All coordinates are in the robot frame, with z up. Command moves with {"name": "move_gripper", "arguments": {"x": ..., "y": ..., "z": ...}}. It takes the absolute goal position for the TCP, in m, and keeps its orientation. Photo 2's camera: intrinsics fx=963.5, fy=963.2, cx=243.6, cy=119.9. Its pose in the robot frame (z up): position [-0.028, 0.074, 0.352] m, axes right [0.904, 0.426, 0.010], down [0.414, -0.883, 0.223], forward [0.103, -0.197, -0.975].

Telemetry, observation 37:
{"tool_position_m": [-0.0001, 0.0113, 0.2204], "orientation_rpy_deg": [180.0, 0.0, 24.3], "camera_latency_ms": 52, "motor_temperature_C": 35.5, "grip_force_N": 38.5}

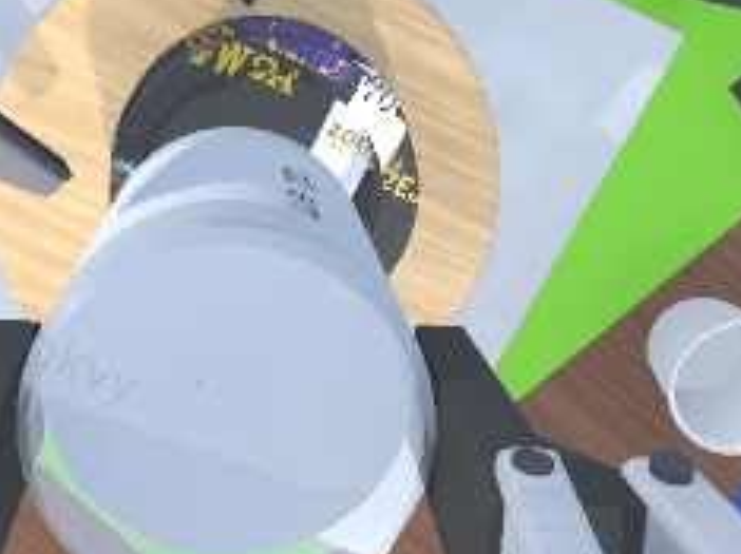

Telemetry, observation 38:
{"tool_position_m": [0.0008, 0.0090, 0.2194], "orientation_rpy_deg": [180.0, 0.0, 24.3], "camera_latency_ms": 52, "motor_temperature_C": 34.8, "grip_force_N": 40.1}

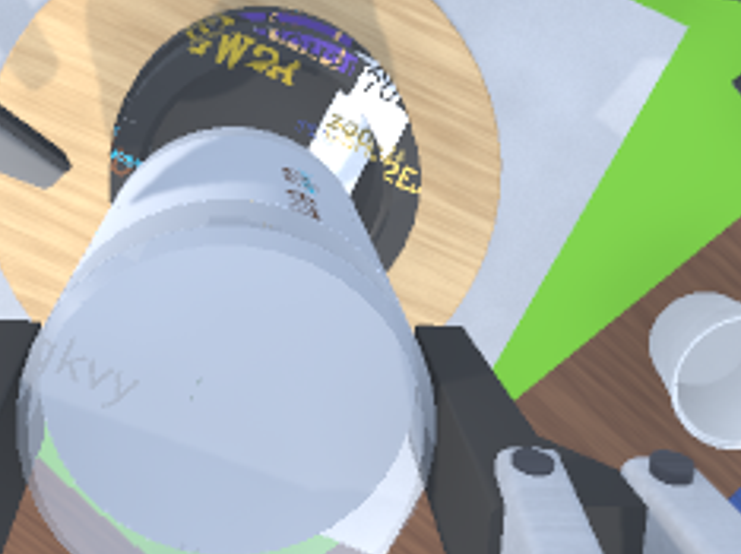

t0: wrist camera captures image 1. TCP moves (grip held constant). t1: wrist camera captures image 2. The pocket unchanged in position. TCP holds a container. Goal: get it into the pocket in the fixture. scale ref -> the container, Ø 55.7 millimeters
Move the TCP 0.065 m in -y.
{"name": "move_gripper", "arguments": {"x": 0.0008, "y": -0.0560, "z": 0.2194}}

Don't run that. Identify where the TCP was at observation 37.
[-0.0001, 0.0113, 0.2204]

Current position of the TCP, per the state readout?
[0.0008, 0.0090, 0.2194]
